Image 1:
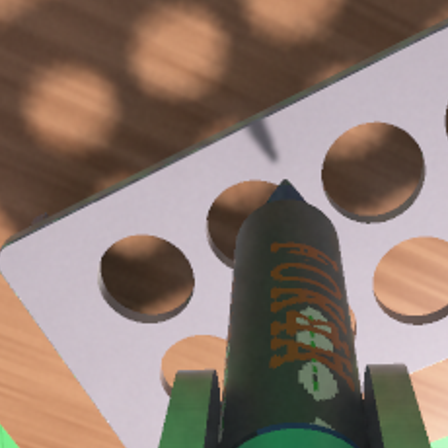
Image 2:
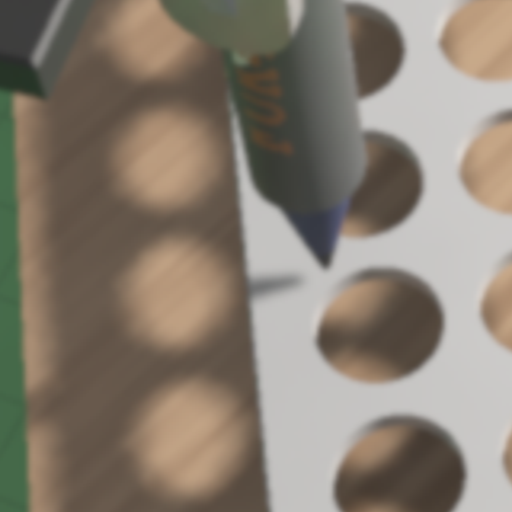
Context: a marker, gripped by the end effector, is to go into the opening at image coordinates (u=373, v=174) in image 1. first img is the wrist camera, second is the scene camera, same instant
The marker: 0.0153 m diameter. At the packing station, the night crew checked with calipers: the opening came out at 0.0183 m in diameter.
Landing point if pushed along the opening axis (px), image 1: [285, 177]
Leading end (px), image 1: [285, 183]
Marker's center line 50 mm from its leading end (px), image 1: [289, 318]
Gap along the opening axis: 2.9 mm
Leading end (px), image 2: [326, 265]
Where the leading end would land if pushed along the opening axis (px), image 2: [327, 274]
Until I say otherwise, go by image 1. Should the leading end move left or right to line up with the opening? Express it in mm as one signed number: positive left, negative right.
-15.3
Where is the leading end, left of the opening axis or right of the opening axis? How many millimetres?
Left, 15.3 mm
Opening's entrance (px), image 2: [361, 182]
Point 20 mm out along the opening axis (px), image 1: [385, 216]
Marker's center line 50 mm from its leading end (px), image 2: [290, 72]
